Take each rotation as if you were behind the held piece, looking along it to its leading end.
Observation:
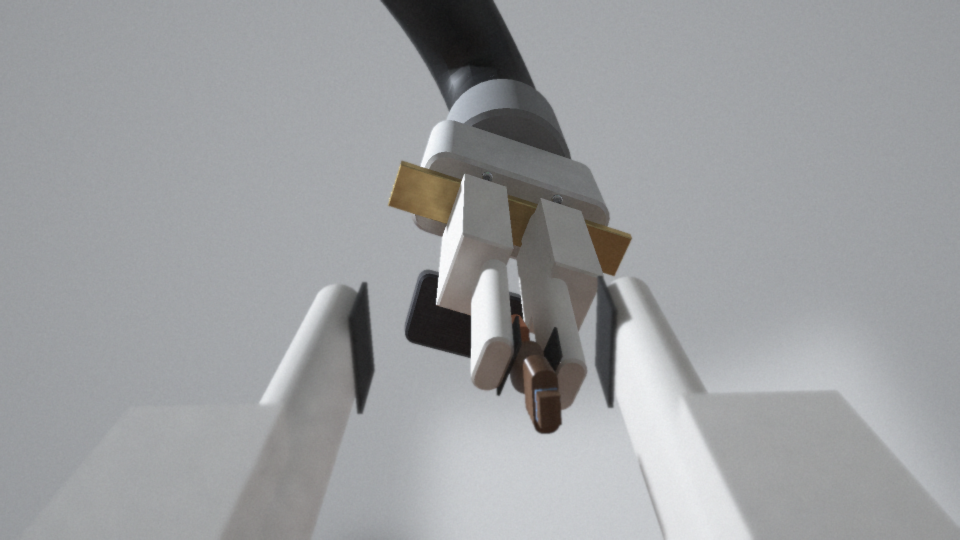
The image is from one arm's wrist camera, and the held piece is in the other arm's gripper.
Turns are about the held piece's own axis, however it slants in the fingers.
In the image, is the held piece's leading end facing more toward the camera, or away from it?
Toward
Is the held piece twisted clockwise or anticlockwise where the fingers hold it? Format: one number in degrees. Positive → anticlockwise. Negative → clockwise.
-22
